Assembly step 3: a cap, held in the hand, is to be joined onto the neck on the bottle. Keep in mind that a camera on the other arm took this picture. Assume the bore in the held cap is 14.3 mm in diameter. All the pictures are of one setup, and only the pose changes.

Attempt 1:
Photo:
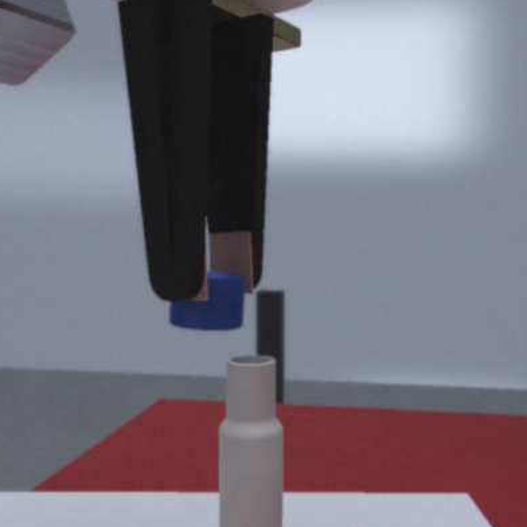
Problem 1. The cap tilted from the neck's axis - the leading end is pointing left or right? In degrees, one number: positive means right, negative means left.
-3
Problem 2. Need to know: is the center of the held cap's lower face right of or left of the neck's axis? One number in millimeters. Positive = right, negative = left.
-11.6
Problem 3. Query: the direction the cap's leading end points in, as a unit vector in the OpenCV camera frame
[-0.07, 0.99, 0.12]

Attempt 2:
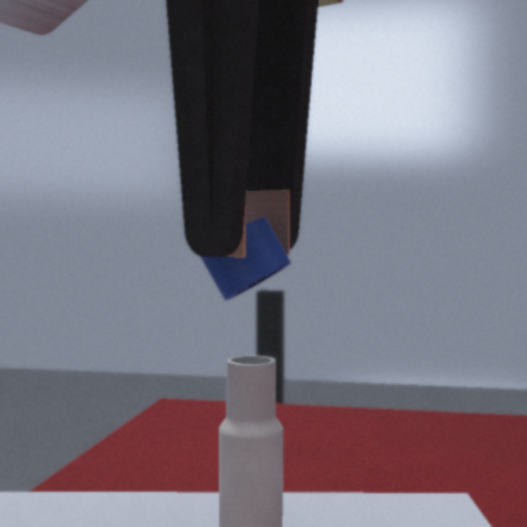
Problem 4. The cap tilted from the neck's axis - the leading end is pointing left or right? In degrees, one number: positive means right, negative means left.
+30
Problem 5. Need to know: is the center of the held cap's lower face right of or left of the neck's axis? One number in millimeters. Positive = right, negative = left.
+1.8
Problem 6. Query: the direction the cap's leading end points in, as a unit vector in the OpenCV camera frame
[0.50, 0.87, -0.03]

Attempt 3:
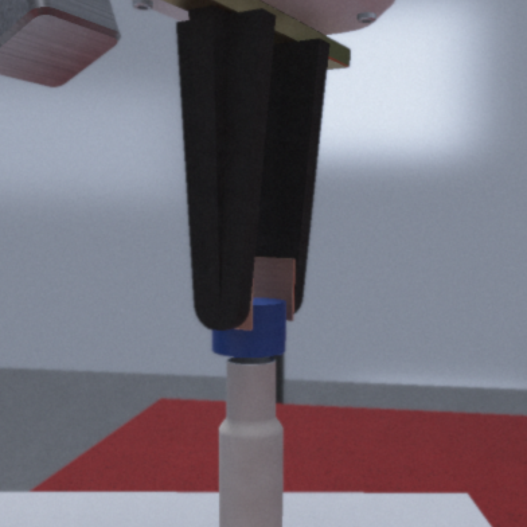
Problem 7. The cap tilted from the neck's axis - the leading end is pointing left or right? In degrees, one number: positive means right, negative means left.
0
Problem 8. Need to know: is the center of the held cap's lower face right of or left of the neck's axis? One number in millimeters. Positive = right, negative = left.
-0.6
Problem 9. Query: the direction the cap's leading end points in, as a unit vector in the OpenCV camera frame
[-0.01, 1.00, 0.08]

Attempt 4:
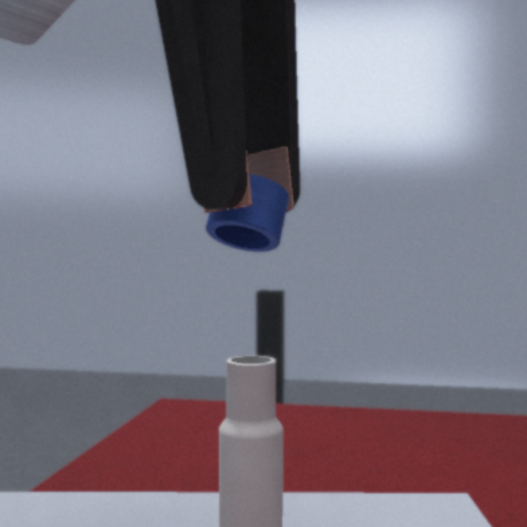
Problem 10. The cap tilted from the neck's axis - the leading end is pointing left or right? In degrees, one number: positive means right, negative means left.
-12
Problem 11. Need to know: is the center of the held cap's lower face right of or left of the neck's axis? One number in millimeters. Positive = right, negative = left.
-2.3
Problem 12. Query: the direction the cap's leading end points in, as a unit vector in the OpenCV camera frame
[-0.19, 0.93, -0.31]
